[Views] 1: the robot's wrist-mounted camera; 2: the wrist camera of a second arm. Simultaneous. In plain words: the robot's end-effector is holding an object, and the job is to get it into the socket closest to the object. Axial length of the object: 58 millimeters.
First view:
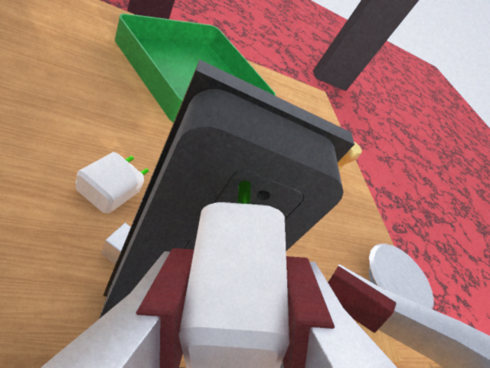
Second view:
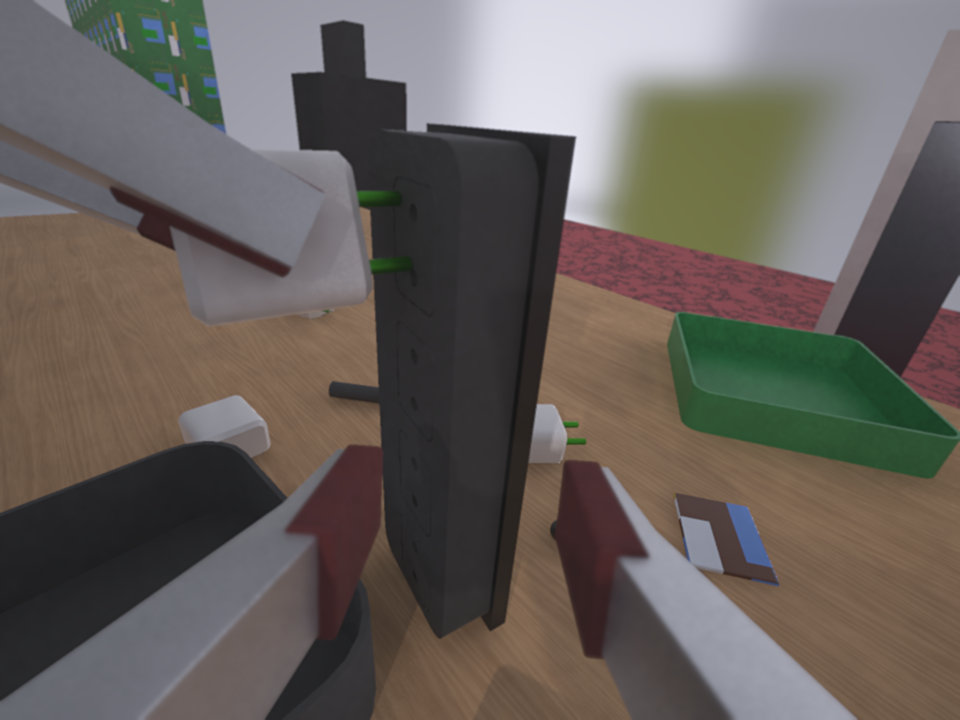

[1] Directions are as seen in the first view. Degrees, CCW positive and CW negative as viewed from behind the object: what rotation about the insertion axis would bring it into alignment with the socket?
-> -23°
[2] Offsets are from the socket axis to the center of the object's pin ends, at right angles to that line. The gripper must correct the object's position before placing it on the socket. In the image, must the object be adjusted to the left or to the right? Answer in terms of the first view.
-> To the right
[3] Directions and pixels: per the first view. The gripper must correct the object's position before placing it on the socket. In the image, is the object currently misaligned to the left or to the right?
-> To the left
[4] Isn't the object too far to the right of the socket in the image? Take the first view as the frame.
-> No
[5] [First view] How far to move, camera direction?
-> 5.3 mm away from the camera.
